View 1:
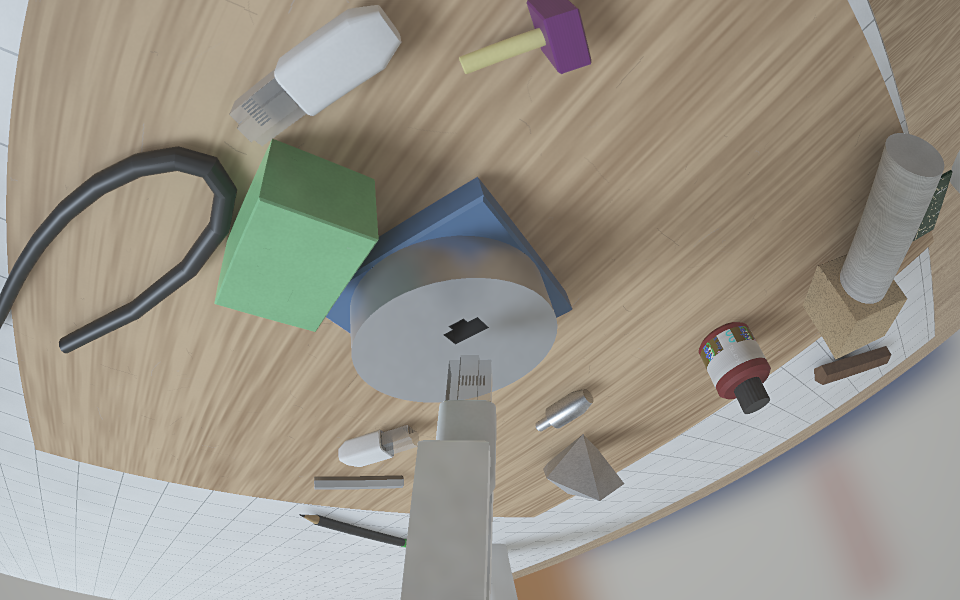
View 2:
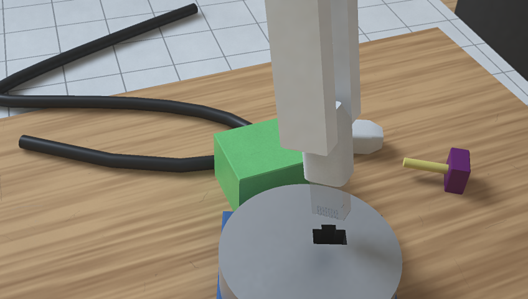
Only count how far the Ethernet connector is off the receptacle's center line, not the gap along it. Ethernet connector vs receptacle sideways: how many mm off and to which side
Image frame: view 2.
0.7 mm, left
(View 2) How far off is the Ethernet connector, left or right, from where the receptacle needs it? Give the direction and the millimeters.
0.7 mm left
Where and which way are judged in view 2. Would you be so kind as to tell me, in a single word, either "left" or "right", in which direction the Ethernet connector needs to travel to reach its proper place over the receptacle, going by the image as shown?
right
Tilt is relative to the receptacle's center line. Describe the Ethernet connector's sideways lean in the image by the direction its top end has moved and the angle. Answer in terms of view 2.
Left, 10°
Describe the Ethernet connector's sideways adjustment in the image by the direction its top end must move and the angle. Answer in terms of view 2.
Right, 10°
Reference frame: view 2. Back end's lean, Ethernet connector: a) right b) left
b
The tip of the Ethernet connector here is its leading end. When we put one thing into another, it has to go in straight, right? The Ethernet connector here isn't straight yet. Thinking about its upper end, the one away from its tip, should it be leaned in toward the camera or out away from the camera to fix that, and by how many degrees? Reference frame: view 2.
In toward the camera, 10 degrees.
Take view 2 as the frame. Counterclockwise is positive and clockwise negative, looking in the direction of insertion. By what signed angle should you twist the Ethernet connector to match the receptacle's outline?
+28°
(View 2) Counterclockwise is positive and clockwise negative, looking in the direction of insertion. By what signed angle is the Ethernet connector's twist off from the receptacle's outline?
-28°
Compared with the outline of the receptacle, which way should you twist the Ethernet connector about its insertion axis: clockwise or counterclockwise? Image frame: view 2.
Twist it counterclockwise.
